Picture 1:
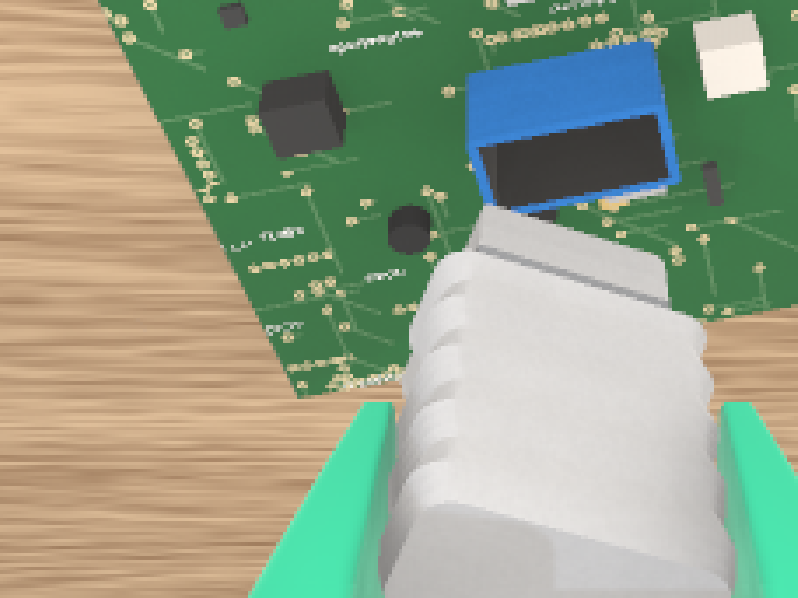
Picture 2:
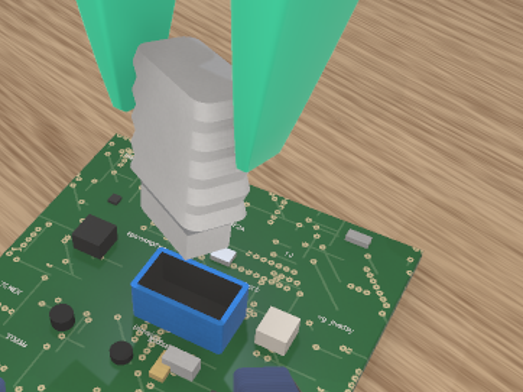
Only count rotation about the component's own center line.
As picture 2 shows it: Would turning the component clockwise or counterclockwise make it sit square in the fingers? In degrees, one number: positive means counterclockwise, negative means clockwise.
20
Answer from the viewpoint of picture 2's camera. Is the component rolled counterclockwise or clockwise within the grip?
Clockwise
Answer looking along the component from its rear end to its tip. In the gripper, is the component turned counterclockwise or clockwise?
Clockwise
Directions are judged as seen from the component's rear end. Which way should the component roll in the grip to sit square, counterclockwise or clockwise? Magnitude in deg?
20° counterclockwise
